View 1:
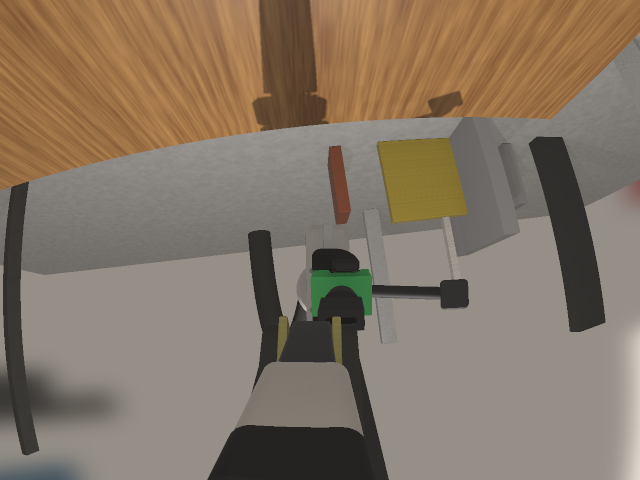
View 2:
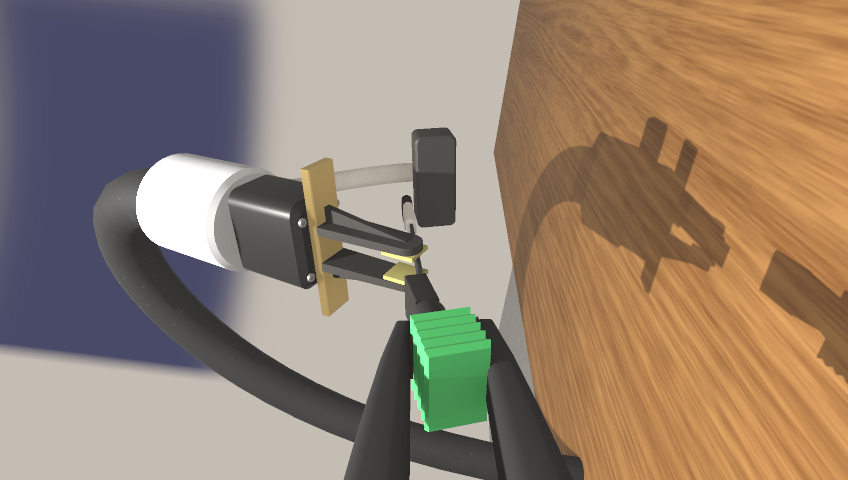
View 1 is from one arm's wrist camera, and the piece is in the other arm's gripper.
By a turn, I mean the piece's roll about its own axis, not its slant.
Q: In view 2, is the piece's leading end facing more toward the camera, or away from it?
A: away

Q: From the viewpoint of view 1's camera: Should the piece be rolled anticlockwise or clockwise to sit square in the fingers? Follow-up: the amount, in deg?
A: 0 deg
